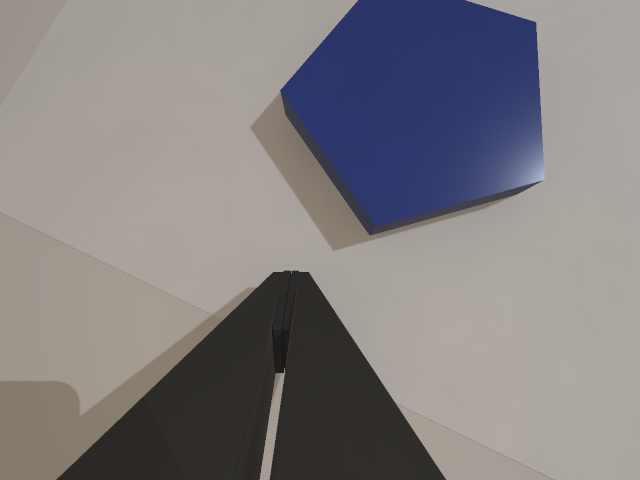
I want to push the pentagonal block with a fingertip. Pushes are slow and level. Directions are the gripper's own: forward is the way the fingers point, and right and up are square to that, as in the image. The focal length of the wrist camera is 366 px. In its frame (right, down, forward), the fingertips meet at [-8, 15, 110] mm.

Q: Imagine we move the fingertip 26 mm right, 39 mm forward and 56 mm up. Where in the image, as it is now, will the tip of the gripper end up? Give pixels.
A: [375, 80]

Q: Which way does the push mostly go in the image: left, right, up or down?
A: up

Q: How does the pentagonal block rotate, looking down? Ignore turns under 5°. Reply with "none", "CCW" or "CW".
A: CW

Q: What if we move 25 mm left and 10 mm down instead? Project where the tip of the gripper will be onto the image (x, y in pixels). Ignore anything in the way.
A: [215, 317]
